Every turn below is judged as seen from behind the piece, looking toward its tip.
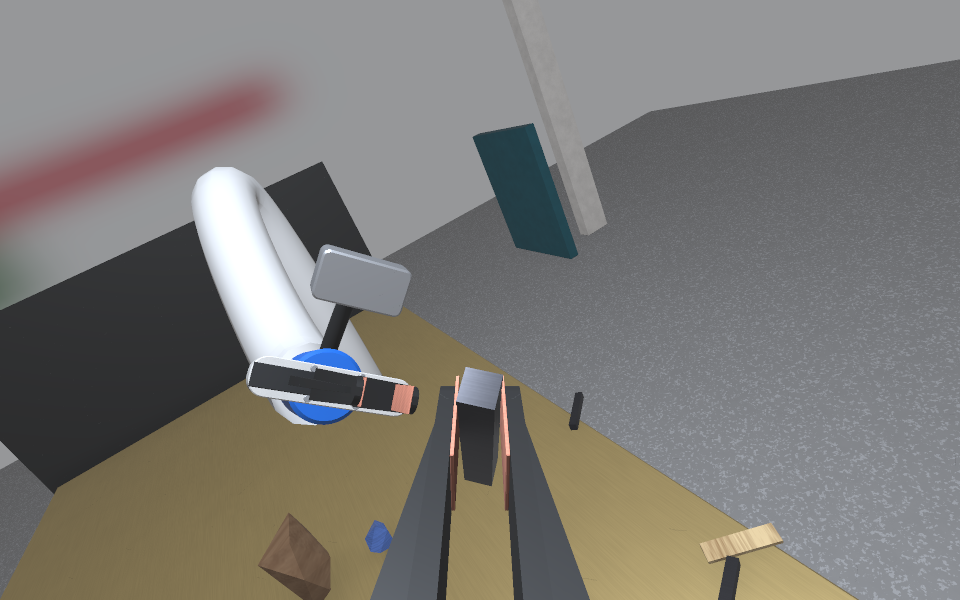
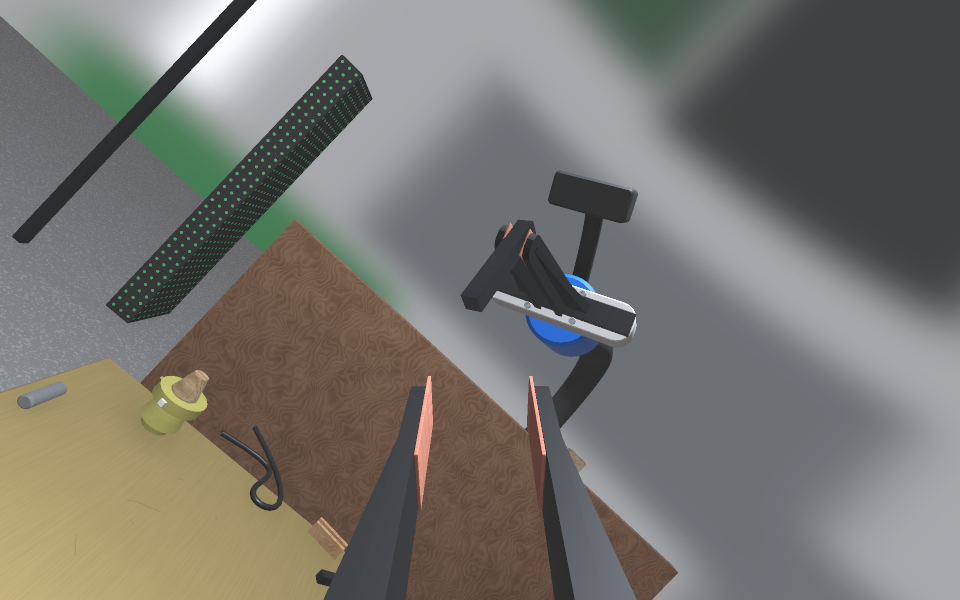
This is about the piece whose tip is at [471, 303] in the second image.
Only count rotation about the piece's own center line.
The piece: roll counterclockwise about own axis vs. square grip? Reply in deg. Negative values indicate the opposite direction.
-14
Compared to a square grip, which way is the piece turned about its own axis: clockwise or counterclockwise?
Clockwise
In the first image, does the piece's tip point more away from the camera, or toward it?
Away
